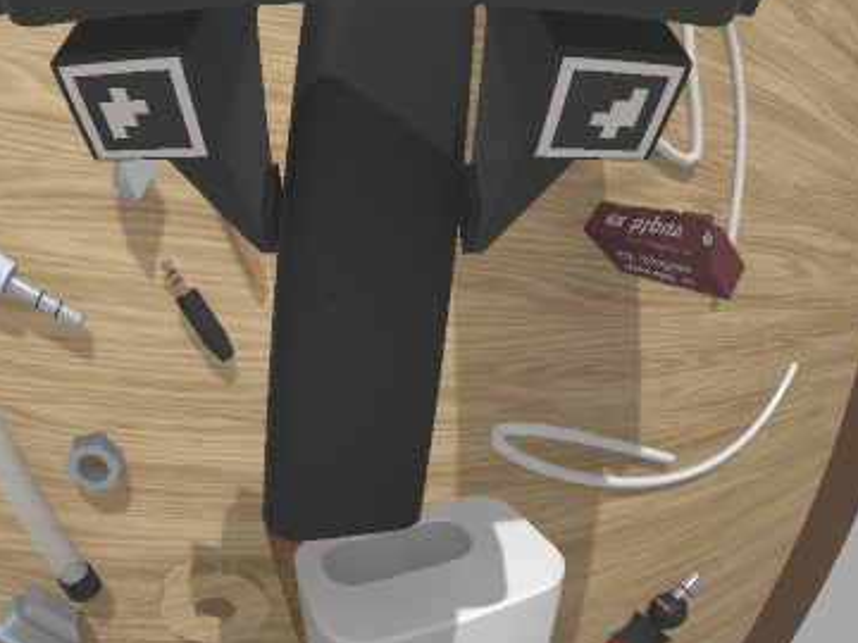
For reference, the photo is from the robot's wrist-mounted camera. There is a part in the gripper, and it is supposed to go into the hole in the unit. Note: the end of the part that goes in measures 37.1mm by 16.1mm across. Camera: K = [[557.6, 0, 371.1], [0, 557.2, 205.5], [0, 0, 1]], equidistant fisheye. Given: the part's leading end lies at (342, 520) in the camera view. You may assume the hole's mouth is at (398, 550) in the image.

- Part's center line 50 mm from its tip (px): (362, 318)
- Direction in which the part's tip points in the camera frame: [-0.10, 1.00, 0.02]
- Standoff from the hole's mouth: 14 mm
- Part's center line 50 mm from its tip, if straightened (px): (328, 322)
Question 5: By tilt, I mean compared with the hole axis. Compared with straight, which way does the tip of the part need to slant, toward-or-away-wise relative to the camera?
Away from the camera
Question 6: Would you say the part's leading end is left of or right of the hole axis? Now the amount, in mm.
Left, 13 mm
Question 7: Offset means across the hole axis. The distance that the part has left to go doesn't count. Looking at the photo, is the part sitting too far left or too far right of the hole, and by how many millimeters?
Too far left, 13 mm
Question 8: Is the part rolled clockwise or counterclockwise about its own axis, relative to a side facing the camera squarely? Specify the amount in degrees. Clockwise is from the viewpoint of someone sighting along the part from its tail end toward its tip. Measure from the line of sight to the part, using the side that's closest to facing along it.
Counterclockwise, 21 degrees
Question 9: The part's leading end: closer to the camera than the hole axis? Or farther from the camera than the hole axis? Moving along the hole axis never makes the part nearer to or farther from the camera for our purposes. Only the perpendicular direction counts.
Closer
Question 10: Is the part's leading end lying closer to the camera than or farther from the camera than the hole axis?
Closer
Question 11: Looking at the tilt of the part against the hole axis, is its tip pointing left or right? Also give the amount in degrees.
Left, 8 degrees
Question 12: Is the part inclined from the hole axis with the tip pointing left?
Yes
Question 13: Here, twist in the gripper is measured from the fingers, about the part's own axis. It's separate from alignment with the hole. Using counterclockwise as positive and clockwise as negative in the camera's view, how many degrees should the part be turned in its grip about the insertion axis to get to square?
-21°
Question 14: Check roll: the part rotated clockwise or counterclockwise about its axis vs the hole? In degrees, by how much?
Counterclockwise, 2 degrees
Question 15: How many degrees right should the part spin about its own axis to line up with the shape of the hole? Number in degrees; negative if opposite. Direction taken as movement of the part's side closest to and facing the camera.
-2
